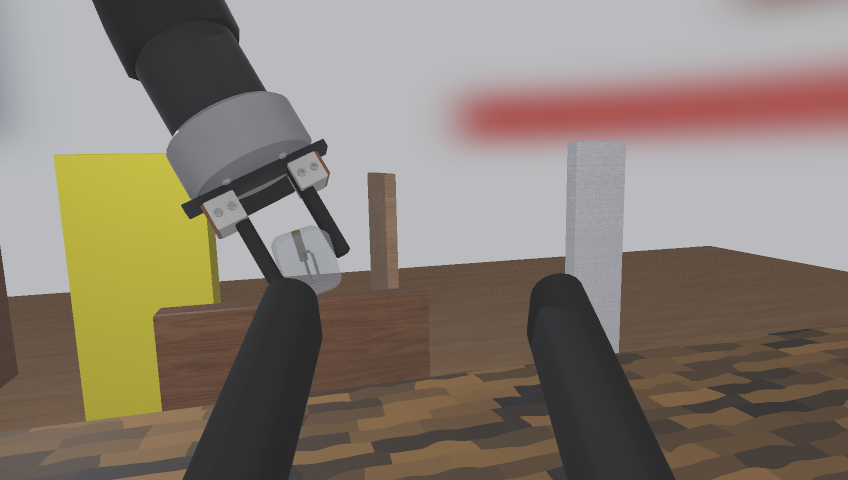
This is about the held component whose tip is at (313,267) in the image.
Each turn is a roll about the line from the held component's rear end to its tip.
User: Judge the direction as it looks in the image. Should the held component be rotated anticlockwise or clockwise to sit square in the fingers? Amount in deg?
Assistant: 10 degrees anticlockwise

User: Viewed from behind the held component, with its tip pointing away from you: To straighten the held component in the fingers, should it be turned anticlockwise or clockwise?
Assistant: Clockwise

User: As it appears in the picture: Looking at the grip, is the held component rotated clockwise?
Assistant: Yes

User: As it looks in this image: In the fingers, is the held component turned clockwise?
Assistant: Yes
